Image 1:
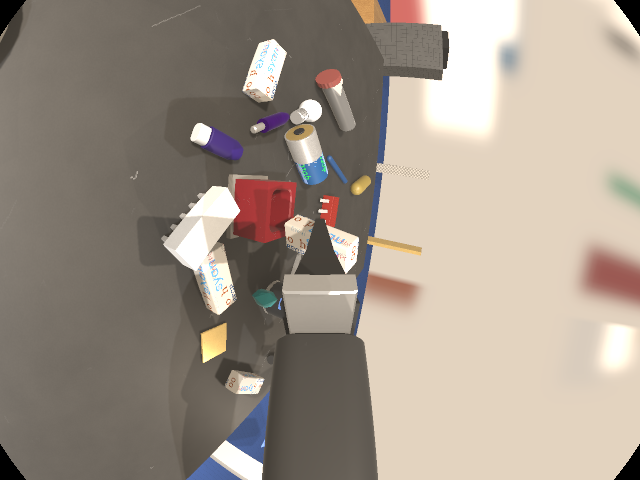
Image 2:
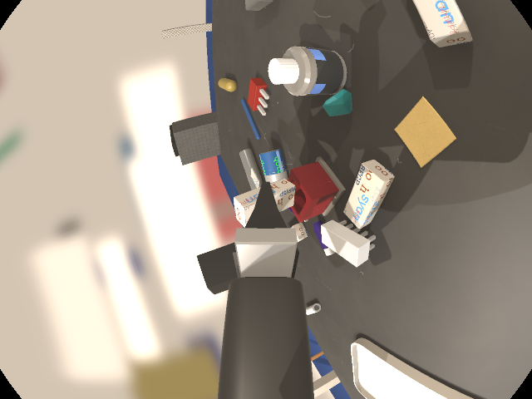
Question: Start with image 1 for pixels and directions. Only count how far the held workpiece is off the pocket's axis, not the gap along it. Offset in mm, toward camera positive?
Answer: -3.2 mm
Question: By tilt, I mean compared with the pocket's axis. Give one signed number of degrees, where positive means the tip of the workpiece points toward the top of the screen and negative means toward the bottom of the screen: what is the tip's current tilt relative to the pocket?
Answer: 8.4
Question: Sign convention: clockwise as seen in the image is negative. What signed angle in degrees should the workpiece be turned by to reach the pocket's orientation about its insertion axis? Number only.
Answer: -21.5
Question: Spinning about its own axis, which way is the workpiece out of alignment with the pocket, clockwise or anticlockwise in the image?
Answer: It's out anticlockwise.
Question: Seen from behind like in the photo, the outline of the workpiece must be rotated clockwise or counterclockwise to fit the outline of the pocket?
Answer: clockwise
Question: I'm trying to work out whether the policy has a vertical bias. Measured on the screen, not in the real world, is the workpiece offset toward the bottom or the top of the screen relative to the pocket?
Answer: Bottom
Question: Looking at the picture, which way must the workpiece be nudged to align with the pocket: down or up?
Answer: Up
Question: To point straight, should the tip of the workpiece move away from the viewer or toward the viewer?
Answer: toward
